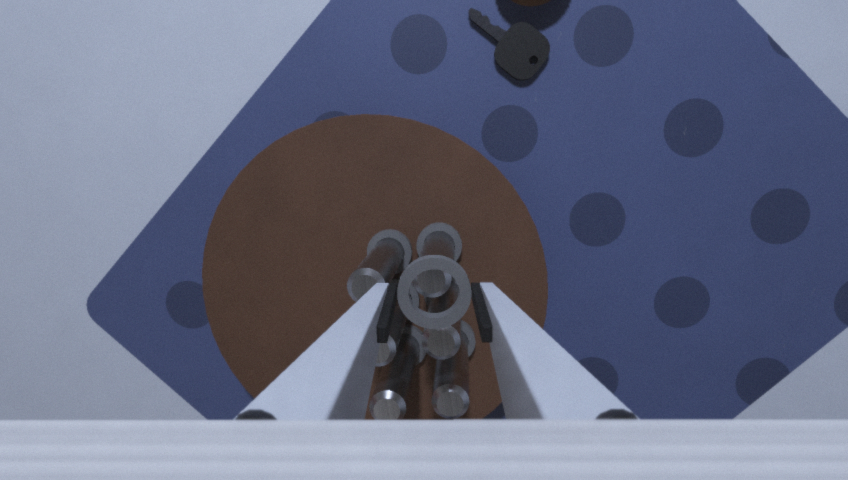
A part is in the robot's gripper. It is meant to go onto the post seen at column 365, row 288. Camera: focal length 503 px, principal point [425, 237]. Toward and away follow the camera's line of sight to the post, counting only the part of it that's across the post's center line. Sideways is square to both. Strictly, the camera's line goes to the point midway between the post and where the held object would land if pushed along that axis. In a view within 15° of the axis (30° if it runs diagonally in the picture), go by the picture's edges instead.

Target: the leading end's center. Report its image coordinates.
[434, 289]
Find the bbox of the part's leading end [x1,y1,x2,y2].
[398, 254, 470, 323]
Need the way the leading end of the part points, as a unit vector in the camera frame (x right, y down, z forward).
[0.02, -0.20, 0.98]
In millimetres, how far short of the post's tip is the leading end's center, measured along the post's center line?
28 mm
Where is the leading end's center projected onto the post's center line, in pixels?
[346, 315]
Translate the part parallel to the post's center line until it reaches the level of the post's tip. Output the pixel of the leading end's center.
[438, 265]
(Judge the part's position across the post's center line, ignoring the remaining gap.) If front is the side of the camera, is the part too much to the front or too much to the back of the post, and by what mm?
Too much to the front, 18 mm.
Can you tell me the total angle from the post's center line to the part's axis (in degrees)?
3 deg
